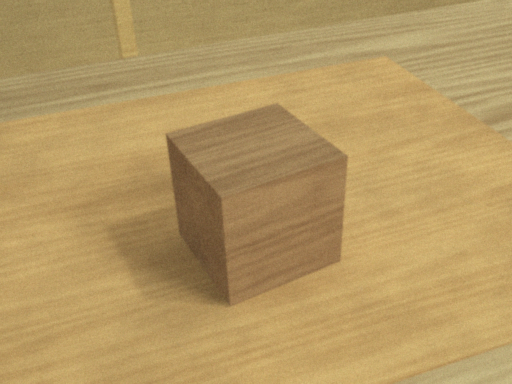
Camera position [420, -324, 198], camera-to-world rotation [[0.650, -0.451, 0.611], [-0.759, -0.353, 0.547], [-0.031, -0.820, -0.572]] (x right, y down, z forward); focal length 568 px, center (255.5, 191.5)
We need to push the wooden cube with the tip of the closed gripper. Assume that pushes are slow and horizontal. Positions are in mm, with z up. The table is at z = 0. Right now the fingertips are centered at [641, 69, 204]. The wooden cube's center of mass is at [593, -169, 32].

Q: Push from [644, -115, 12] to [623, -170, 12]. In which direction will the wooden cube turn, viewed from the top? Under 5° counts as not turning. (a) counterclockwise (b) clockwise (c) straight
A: b
